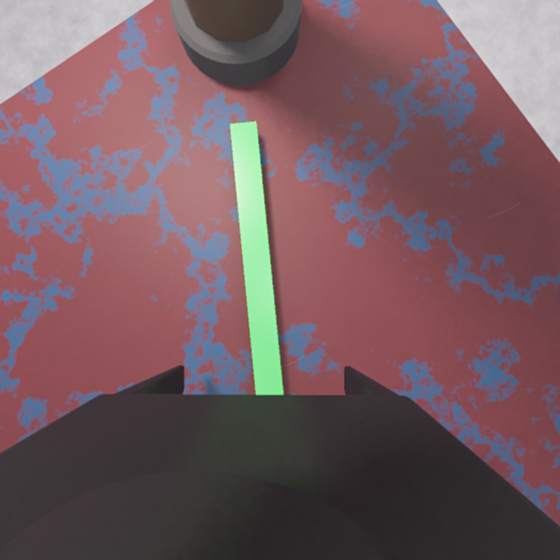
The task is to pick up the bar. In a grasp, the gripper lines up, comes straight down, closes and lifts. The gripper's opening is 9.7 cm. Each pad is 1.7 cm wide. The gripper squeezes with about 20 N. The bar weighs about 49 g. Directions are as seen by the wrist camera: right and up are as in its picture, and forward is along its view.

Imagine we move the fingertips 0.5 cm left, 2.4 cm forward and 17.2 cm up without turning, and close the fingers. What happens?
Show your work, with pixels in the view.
Open fingertips: (191, 122) and (327, 122)
Their height above the table: 0.6 cm
Way in: clear.
The fingers overlap it by 0.6 cm from their tips.
Width at the pads: 1.7 cm
Once gripped, the pads press on it head-on.
Weight: about 49 g
Center of mass: (261, 306), 12.5 cm horizontally from the middle of where it's gripped
The pads can hold that.
Answer: It's held firmly, and lifts cleanly.

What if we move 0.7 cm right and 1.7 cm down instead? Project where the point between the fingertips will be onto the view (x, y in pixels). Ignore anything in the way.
(275, 406)

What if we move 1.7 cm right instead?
(292, 379)

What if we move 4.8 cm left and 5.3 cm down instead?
(184, 465)

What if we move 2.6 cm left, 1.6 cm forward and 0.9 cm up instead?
(226, 355)

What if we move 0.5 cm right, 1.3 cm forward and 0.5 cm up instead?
(273, 363)

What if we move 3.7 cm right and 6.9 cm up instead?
(325, 266)

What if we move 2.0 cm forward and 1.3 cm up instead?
(266, 347)
